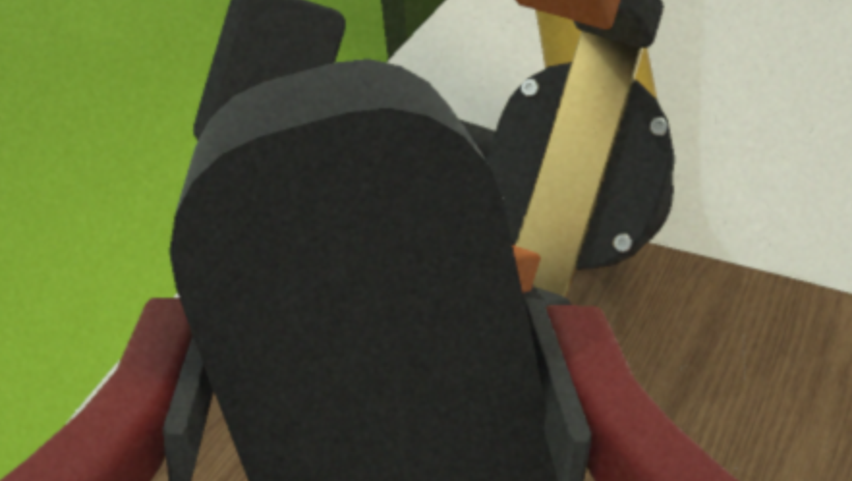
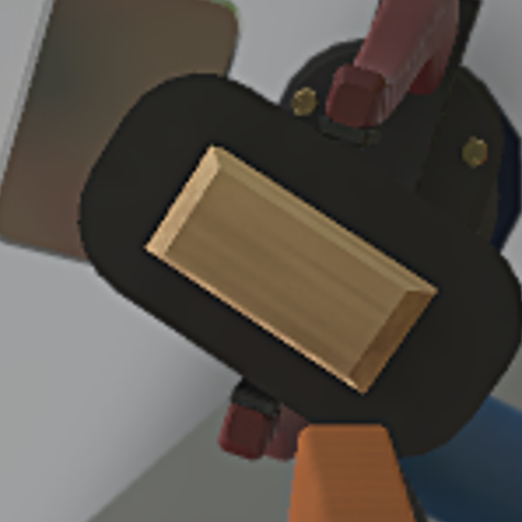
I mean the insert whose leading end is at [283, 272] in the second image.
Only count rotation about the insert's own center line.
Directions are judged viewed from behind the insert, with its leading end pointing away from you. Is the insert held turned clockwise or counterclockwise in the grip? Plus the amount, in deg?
counterclockwise, 15.8°
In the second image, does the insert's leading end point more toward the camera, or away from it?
toward
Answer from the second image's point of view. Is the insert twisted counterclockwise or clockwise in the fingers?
clockwise
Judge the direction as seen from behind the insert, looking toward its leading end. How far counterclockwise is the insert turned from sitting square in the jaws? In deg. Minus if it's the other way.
+15.8
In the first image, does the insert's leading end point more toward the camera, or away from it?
away
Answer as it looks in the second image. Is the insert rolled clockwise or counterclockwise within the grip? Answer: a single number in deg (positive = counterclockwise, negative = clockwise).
-15.8
